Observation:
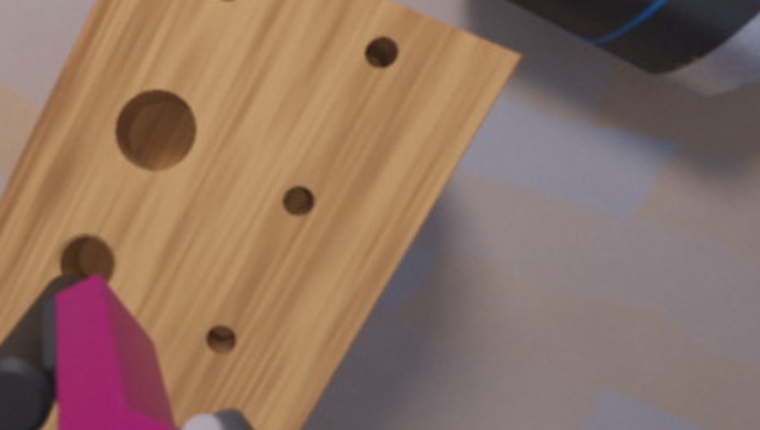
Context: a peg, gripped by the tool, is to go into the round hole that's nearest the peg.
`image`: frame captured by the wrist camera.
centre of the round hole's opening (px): [86, 265]
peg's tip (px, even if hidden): [69, 298]
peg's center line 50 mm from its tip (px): [32, 362]

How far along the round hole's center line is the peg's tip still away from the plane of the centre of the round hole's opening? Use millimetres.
Hard to tell when looking along the axis: probably 24 to 44 mm. A look from the side would help.
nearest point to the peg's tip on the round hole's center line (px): [59, 276]
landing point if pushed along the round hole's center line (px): [94, 283]

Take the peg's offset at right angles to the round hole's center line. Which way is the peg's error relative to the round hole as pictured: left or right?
Right

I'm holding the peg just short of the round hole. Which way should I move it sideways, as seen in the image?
Left.

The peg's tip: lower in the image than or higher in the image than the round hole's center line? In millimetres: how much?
lower, 4.9 mm

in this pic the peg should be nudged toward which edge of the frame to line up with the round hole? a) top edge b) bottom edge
a

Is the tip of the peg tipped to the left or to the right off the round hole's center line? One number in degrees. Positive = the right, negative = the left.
-6.7

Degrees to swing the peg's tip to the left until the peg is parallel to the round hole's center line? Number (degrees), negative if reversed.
-6.7

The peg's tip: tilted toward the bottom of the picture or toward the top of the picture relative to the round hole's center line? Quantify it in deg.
up, 4.0 degrees

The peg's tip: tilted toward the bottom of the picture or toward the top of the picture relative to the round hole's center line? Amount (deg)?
up, 4.0 degrees
